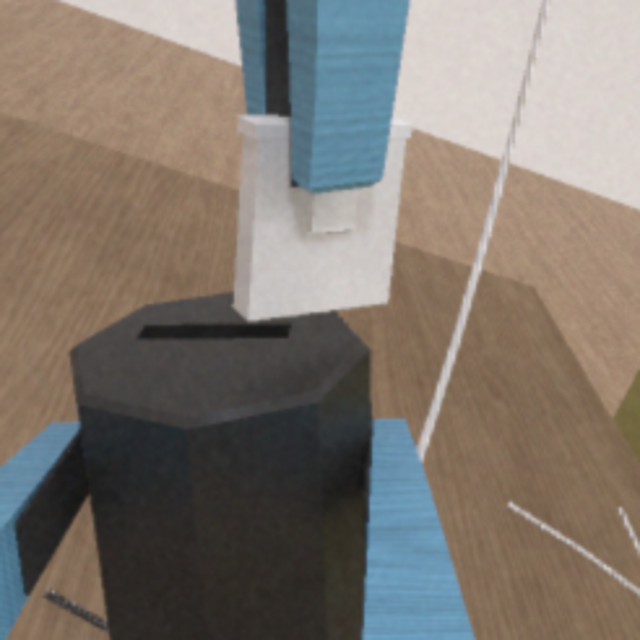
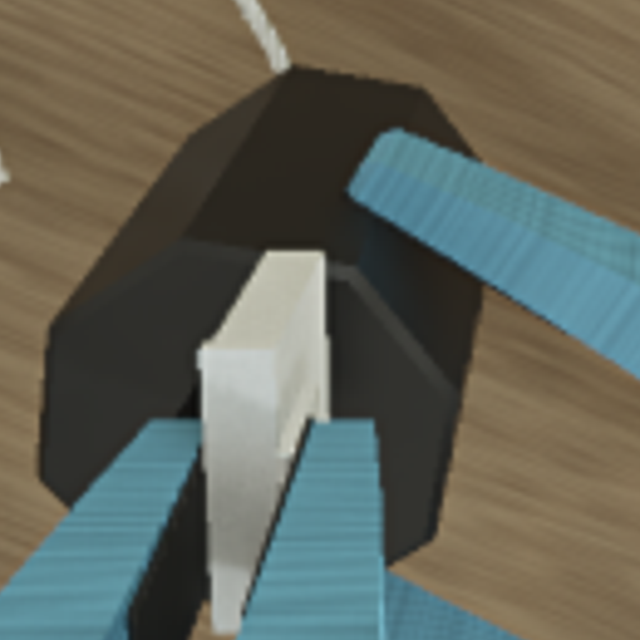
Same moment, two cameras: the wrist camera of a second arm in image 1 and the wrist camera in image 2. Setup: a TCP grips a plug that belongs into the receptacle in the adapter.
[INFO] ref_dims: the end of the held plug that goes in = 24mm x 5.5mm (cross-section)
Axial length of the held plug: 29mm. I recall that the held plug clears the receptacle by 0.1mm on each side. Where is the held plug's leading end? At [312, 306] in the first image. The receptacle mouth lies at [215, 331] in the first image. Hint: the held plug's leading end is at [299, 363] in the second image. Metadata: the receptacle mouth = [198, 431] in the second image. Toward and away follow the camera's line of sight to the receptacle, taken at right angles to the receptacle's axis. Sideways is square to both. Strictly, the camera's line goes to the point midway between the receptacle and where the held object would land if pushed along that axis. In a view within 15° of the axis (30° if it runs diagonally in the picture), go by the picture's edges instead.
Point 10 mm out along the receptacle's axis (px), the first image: [210, 273]
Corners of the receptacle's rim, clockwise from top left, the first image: [144, 324], [291, 323], [287, 338], [135, 339]
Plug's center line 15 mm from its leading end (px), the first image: [320, 213]
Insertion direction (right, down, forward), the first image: [0.00, 0.94, 0.33]
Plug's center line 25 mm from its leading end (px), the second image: [252, 472]
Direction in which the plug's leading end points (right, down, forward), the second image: [-0.03, -0.22, 0.98]
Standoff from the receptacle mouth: 6.1 mm
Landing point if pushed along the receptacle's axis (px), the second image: [311, 335]
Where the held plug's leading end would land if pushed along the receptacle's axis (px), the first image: [314, 342]

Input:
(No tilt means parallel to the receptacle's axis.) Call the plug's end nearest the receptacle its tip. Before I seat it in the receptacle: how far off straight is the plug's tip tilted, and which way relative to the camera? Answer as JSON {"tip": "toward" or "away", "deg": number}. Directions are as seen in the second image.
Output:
{"tip": "away", "deg": 7}

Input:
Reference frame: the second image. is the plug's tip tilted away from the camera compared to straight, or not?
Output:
yes

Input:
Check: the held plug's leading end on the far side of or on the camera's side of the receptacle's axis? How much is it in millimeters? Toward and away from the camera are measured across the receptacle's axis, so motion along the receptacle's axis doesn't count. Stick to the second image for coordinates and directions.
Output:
Camera's side, 15.7 mm

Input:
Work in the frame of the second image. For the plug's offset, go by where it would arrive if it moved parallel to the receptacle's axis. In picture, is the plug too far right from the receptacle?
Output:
Yes

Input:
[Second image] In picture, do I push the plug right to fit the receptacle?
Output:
No

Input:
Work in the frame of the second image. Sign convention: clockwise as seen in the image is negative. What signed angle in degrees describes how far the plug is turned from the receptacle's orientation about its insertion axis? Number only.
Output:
32

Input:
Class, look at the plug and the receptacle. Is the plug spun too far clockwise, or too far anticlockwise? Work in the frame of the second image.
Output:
anticlockwise
